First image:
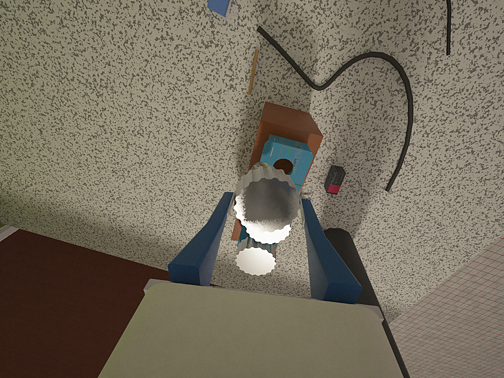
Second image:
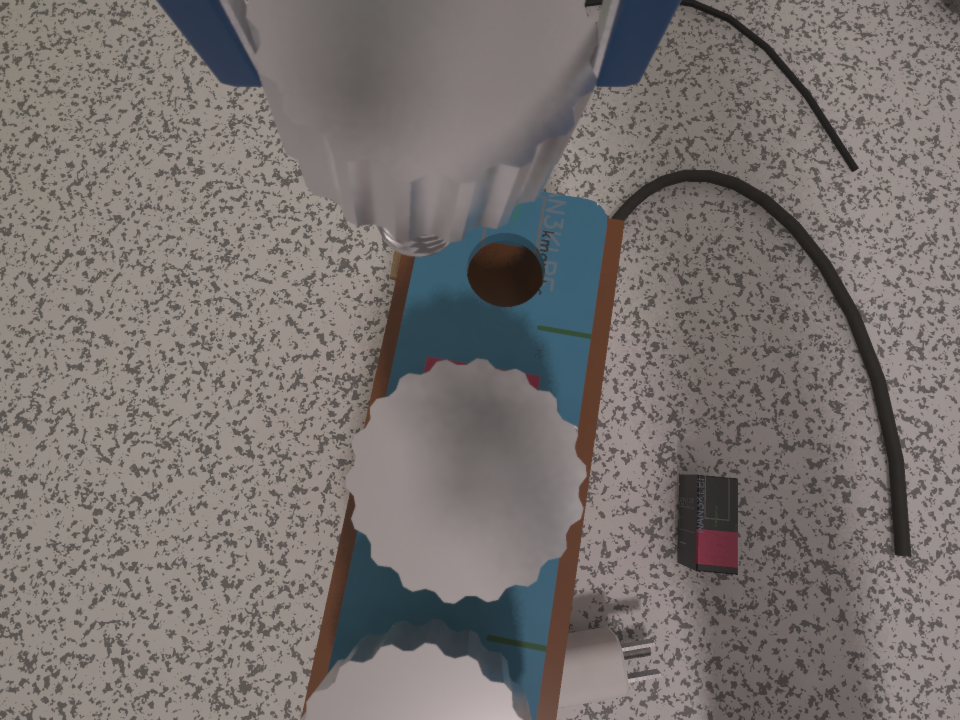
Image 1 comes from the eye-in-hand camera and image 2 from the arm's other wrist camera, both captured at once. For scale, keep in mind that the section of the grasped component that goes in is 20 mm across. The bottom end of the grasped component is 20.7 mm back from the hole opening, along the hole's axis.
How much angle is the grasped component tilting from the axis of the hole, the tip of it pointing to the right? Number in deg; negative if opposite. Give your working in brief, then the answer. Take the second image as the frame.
Tip at (417, 220)
50 mm back along its center line: (427, 74)
If it were straight, that would be at (382, 77)
The difference has a component of 44.8 px to the right
At about 6.56 px/mm, that's 44.8 / 6.56 = 6.8 mm
Its back end leans asin(6.8 / 50) = 8° that way, so its tip points to the left
=> -8
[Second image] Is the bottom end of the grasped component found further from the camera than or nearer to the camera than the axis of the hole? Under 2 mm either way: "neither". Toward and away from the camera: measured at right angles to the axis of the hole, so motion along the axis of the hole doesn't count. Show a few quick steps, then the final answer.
The second image: tip at (417, 220), hole at (505, 269)
The first image: tip at (261, 170), hole at (283, 168)
Let g be the gap along the axis, d the offset away from the second image's camera, and s the offset to the right in the second image
s ≈ -21.4 mm
In the second image it looks 9.0 mm out along the axis: 0.35 g + 0.92 d + 0.18 s = 9.0
In the first image it looks 1.2 mm out along the axis: 0.43 g - 0.9 d + 0.1 s = 1.2
Solving: g = 20.6 mm, d = 6.1 mm
=> further
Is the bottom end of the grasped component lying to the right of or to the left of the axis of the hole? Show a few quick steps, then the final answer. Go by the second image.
Tip at (417, 220), hole at (505, 269)
Gap along the axis ≈ 20.7 mm
Pushed straight in, it lands at (425, 253)
Its miss has a component of 78.9 px to the left
Scale that way ≈ 3.68 px/mm
Offset = 78.9 / 3.68 = 21.4 mm
=> left
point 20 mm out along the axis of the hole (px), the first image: (283, 177)
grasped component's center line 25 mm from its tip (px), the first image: (263, 183)
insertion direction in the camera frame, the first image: [0.10, -0.51, 0.85]
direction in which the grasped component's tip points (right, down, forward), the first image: [-0.04, -0.50, 0.86]
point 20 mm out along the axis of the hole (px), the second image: (509, 240)
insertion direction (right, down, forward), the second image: [0.00, 0.20, 0.98]
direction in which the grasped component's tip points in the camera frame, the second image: [-0.14, 0.21, 0.97]
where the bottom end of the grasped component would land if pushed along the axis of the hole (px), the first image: (262, 162)
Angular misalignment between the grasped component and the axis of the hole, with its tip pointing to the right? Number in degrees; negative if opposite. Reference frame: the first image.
-8
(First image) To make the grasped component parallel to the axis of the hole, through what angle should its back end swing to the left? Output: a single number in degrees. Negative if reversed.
8
